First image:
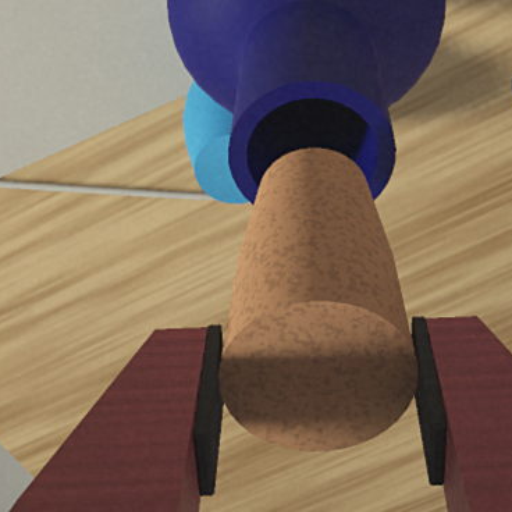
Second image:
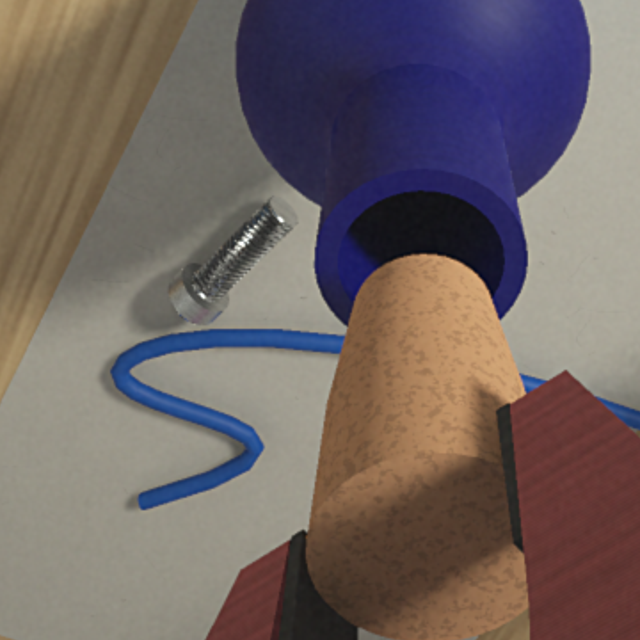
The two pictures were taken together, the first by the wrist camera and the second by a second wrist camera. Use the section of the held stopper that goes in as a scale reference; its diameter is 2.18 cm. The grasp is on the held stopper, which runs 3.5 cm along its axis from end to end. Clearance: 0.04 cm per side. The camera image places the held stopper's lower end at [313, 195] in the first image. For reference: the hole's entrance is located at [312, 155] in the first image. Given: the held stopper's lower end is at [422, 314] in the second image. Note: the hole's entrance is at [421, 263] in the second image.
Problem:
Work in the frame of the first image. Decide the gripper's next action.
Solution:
It's lined up and straight, so push it straight in.
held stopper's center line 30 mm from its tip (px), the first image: [317, 348]
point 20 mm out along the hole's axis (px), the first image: [314, 233]
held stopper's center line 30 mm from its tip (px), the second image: [431, 511]
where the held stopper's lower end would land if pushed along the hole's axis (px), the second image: [421, 263]
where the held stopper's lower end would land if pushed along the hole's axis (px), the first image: [312, 156]

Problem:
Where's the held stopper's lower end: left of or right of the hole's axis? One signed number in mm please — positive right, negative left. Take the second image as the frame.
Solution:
-0.1
